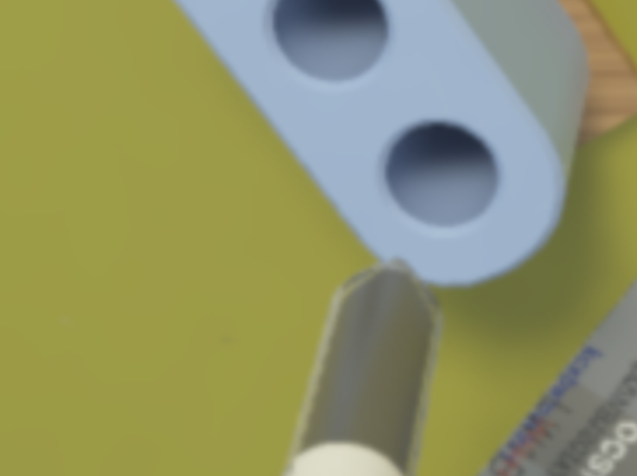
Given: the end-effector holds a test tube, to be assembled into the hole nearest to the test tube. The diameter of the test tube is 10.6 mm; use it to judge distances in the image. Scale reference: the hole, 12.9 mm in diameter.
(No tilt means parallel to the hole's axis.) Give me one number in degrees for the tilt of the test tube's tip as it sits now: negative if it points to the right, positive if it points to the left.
+4°

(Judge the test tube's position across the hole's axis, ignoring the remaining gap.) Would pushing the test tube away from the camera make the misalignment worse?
No

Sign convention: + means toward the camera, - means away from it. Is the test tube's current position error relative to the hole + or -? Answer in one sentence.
The error is +.

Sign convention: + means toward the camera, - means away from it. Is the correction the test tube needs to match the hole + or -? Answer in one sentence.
The correction is -.
